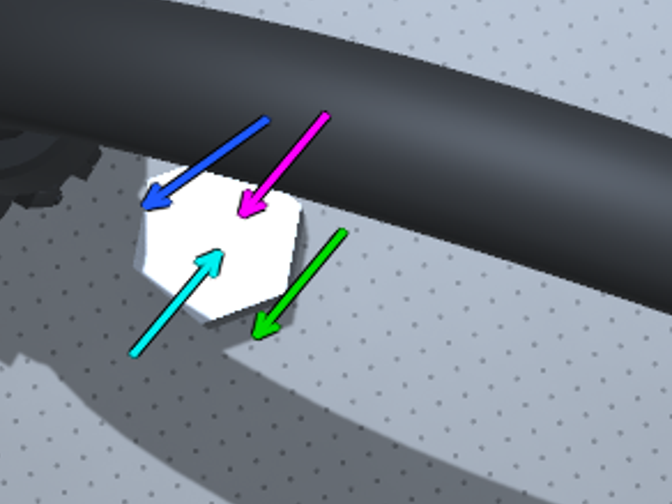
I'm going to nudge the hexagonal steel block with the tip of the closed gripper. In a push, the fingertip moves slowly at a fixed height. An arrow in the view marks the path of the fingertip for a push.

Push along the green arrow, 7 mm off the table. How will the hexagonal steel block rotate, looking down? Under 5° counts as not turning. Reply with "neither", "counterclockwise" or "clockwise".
clockwise
